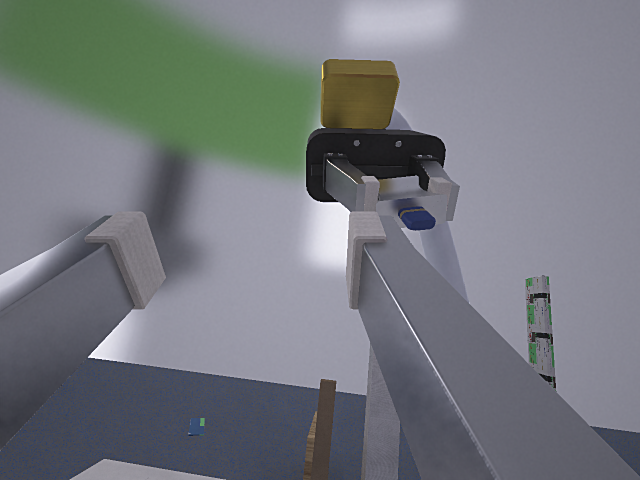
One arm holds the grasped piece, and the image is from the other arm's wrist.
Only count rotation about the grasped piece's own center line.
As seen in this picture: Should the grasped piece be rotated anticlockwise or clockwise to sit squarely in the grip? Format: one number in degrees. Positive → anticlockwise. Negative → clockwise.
-7

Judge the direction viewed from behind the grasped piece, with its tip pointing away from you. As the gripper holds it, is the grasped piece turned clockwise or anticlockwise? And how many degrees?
clockwise, 7 deg

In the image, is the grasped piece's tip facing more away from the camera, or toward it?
toward
